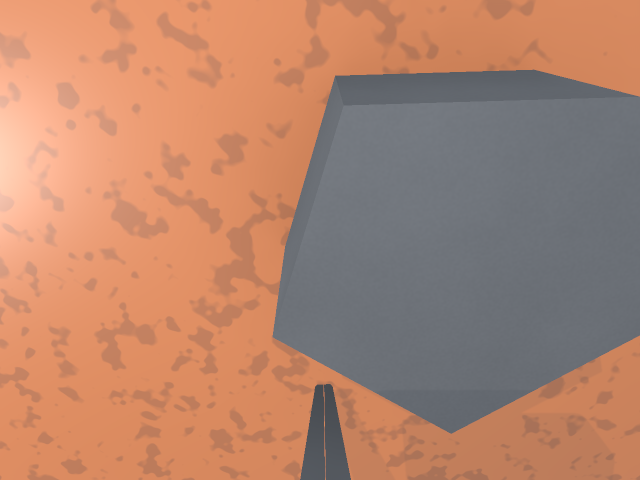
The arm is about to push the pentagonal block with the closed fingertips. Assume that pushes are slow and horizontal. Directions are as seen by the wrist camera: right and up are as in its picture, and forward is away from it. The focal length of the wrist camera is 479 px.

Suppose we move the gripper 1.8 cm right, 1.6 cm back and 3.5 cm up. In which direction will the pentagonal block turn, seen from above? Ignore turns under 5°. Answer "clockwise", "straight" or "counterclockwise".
straight

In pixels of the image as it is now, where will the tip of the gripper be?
[386, 284]

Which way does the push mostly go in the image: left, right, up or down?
up

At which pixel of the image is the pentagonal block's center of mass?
[444, 233]

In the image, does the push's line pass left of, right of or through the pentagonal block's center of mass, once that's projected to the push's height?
Through it

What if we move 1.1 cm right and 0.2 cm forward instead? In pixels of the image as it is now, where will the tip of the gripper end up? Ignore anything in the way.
[356, 387]
